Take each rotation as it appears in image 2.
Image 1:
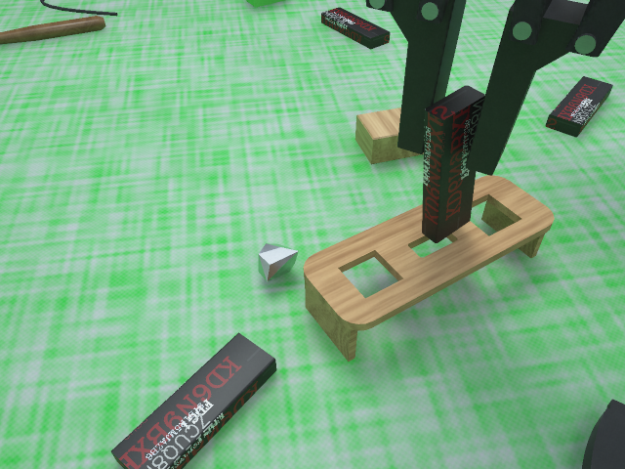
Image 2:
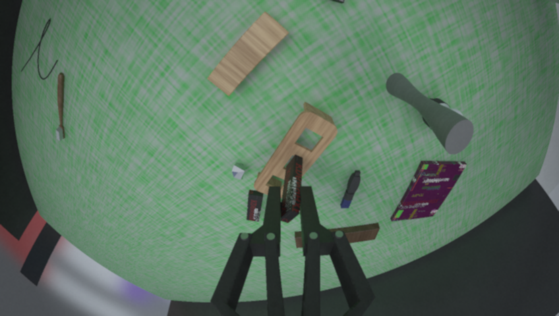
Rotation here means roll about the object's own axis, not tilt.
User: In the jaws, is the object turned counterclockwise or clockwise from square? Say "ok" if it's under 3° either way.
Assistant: Clockwise

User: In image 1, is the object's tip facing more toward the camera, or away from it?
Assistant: Away

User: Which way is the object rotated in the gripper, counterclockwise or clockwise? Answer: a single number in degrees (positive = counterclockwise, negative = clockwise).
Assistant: -27
